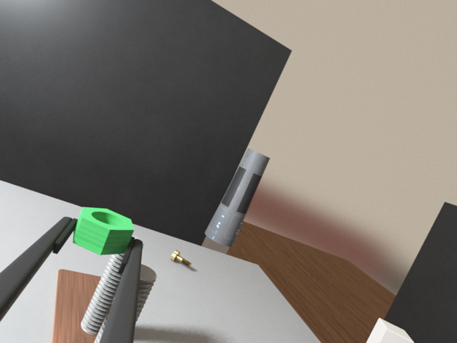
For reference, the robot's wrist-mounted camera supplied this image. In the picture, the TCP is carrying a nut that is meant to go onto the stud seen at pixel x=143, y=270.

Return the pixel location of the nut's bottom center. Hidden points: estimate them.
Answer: (99, 242)
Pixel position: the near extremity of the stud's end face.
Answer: (141, 277)
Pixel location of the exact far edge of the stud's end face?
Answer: (144, 265)
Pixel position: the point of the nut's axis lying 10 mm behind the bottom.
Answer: (105, 224)
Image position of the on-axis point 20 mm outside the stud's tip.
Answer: (158, 235)
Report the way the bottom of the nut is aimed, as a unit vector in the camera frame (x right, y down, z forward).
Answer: [-0.38, 0.92, 0.08]
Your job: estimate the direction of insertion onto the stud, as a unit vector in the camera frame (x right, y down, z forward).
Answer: [-0.42, 0.91, 0.07]
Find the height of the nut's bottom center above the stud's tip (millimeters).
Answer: 3
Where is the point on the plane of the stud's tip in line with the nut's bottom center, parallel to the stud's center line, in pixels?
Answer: (96, 247)
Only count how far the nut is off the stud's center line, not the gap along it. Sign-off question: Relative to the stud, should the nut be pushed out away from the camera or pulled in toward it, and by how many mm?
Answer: In toward the camera, 7 mm
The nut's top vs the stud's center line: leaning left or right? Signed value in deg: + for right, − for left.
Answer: -3
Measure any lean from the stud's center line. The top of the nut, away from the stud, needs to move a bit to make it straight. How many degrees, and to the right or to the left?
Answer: 3° to the right
